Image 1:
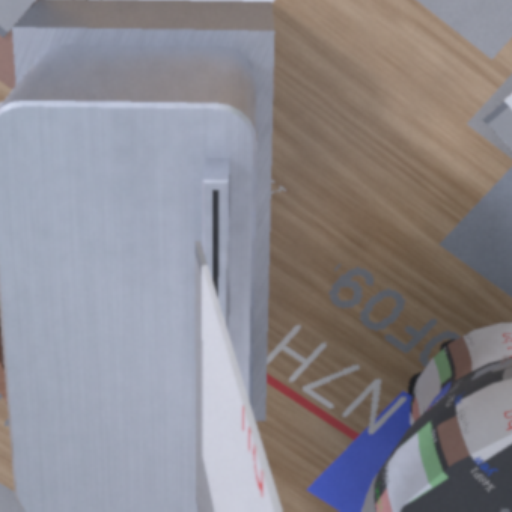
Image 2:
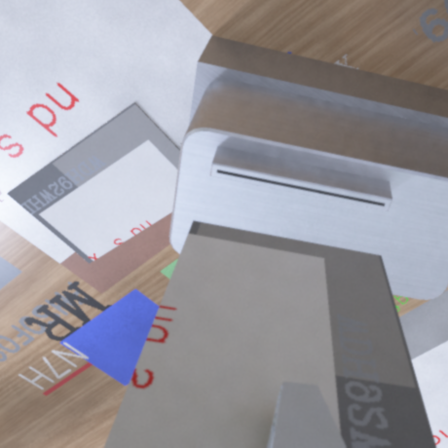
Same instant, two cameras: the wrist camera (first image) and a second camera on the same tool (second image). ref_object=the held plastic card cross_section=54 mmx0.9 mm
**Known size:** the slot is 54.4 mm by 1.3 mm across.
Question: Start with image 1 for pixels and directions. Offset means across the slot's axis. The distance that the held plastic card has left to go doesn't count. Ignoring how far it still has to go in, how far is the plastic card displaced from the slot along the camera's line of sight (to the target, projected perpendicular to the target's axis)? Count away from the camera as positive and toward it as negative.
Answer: -2.3 mm
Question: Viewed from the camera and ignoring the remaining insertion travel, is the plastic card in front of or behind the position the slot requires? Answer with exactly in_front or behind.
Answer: in_front
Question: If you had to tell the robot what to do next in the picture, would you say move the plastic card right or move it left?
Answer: I'd say move it right.
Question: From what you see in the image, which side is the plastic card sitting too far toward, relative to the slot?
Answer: The left
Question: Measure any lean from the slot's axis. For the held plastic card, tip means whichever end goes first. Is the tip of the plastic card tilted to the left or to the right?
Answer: The tip is tilted to the left.
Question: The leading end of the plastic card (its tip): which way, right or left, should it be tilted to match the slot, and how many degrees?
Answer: Right, 12°
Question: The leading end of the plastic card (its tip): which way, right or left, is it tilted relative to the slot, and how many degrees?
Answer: Left, 12°
